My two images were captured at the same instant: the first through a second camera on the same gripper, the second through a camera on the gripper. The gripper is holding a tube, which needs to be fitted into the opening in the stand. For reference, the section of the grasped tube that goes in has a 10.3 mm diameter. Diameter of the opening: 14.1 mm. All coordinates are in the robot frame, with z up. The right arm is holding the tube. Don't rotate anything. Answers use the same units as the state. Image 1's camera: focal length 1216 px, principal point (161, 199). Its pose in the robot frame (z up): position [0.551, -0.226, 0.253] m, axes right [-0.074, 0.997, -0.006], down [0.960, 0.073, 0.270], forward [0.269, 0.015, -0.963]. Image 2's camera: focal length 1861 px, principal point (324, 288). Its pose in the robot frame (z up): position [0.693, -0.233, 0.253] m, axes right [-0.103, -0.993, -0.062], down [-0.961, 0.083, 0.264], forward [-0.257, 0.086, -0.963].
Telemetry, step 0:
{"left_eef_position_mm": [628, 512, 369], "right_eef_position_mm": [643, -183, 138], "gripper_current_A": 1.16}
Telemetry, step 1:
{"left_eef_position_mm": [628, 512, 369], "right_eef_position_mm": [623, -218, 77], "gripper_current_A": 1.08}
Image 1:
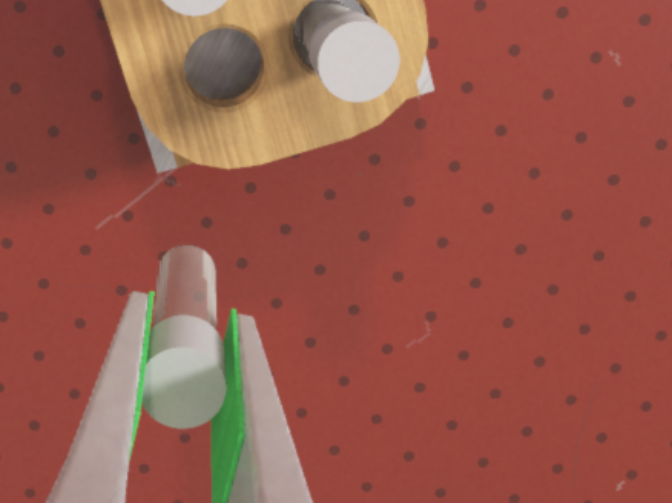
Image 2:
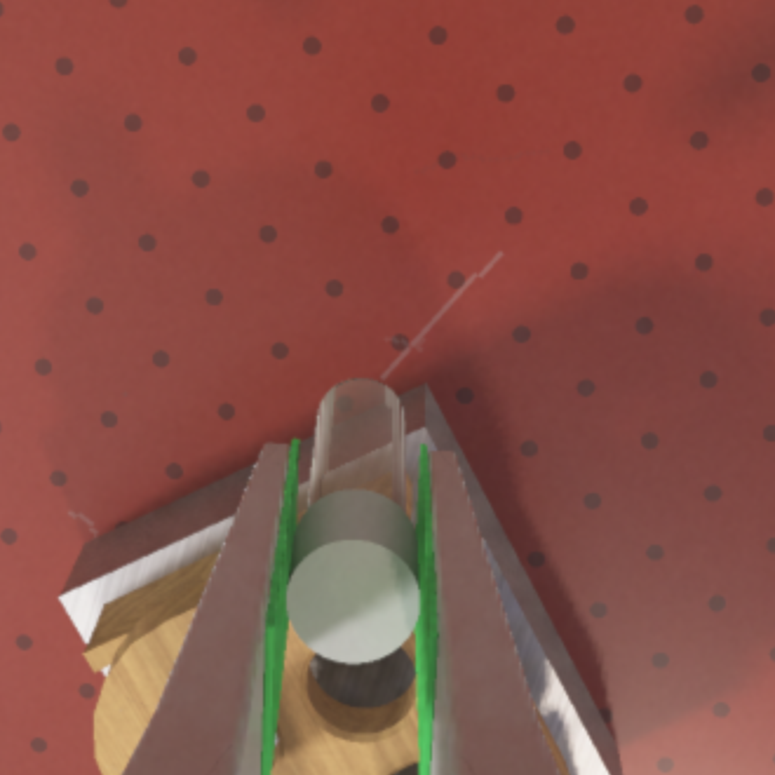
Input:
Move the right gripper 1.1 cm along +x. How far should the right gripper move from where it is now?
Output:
[11, 0, 0]

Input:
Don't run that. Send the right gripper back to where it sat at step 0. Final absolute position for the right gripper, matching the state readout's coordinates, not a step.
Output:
[643, -183, 138]
